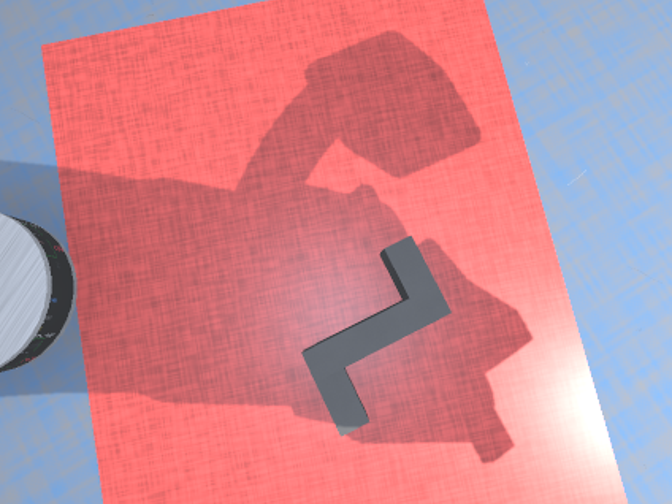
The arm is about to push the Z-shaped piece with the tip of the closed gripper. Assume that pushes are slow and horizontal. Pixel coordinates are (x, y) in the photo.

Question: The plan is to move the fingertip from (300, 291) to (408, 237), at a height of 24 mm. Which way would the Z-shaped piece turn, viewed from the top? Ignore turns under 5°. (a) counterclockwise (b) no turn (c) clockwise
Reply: c
